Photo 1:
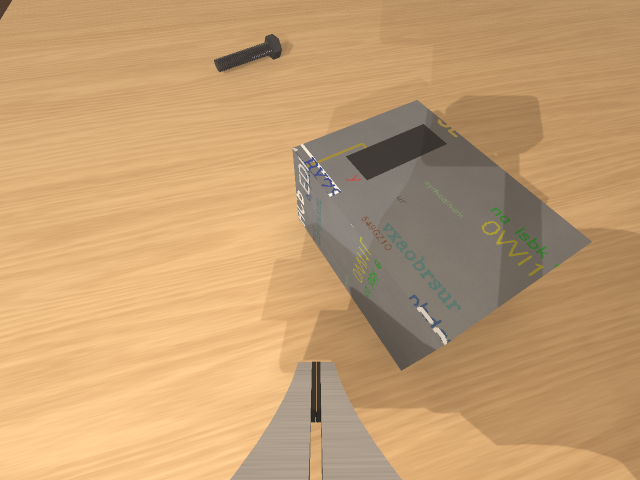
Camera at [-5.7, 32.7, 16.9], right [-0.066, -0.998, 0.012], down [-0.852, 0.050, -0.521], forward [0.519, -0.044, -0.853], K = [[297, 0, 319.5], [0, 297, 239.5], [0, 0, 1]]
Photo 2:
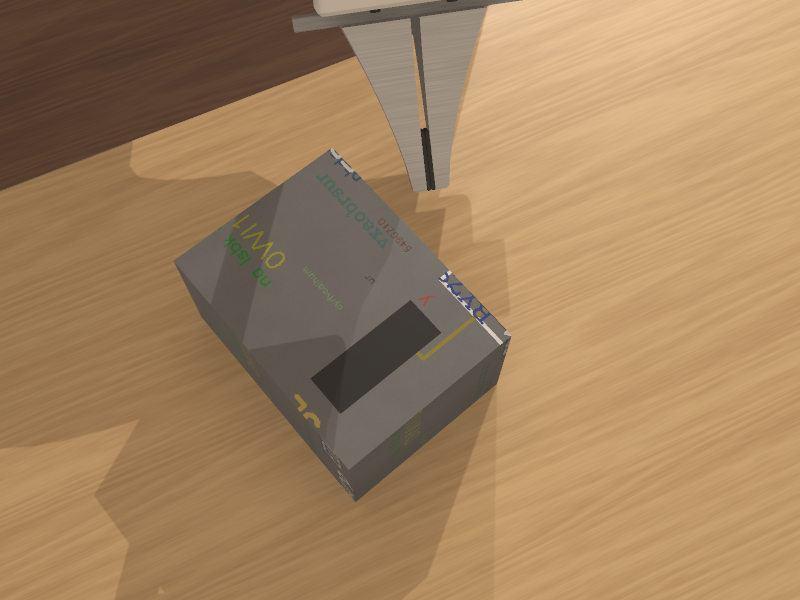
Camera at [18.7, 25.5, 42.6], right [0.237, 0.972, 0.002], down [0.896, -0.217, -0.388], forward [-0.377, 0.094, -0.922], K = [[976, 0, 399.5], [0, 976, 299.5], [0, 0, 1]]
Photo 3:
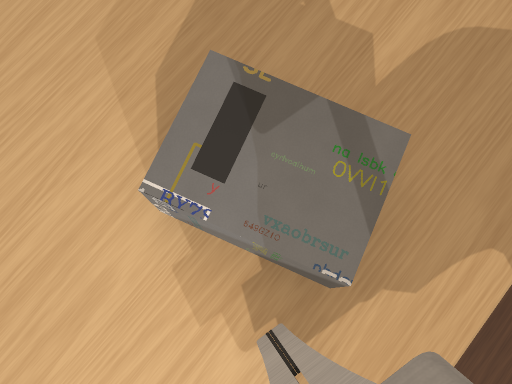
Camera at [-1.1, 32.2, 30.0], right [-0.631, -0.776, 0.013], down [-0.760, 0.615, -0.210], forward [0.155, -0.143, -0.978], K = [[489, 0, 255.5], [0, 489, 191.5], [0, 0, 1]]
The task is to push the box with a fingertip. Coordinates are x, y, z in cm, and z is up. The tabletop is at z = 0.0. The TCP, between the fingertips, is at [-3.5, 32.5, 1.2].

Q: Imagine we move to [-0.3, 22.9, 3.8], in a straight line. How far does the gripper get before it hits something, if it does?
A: About 3.3 cm

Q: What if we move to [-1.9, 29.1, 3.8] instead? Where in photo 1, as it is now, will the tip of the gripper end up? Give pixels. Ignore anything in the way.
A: [391, 314]

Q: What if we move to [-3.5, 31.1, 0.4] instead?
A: [343, 367]

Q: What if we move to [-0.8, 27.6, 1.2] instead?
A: [404, 307]
